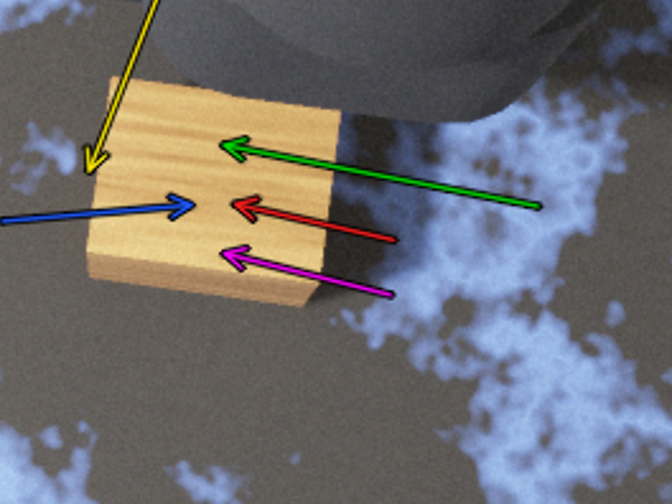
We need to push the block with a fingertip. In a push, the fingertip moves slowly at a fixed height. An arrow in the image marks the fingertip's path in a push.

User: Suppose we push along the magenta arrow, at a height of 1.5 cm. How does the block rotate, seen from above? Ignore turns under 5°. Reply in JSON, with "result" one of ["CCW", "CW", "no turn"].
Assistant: {"result": "CW"}

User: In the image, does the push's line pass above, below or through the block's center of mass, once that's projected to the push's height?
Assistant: Below it

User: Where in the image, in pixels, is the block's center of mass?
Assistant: [210, 195]

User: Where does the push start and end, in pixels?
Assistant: From [391, 295] to [224, 253]
